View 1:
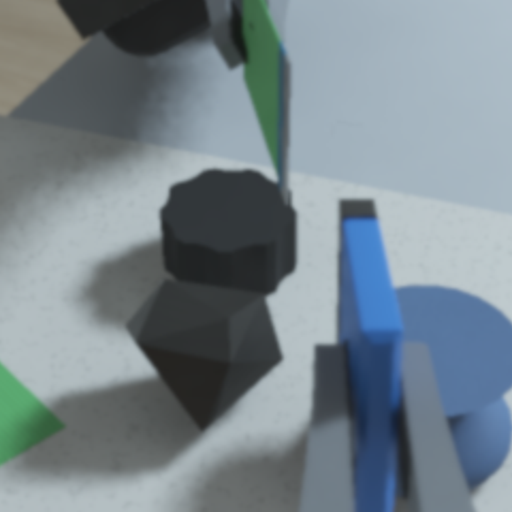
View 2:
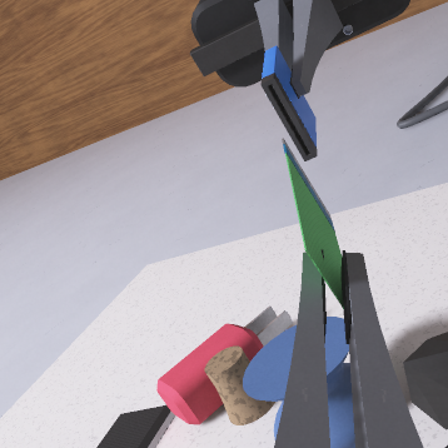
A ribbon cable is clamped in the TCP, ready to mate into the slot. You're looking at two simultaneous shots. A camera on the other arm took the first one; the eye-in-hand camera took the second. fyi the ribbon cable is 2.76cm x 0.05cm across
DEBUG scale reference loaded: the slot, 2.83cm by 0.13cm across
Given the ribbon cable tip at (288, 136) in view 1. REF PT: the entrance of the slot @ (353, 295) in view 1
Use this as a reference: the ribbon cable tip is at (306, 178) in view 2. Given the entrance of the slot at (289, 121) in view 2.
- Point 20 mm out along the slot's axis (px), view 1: (342, 228)
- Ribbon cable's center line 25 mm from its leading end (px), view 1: (267, 80)
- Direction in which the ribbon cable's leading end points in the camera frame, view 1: [0.21, 0.56, -0.80]
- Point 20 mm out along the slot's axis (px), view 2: (288, 148)
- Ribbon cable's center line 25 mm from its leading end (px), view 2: (317, 221)
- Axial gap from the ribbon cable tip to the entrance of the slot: 49.5 mm
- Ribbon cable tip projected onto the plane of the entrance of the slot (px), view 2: (306, 106)
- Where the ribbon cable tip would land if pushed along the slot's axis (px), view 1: (303, 283)
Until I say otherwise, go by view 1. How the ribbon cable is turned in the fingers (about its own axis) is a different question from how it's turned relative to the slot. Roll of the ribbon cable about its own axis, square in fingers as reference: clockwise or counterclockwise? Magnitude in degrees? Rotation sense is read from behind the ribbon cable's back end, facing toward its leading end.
Counterclockwise, 30°
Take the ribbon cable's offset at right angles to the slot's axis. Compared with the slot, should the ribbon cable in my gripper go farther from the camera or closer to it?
It should go farther from the camera.
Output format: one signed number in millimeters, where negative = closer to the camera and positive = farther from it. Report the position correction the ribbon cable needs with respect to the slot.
3.2
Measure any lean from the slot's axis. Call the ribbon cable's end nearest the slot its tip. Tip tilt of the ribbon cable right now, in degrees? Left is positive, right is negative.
-7°
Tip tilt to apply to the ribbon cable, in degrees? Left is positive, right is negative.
+7°
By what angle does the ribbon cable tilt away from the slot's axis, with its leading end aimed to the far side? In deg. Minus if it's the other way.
2
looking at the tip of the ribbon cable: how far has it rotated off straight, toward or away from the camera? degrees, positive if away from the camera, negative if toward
+2°
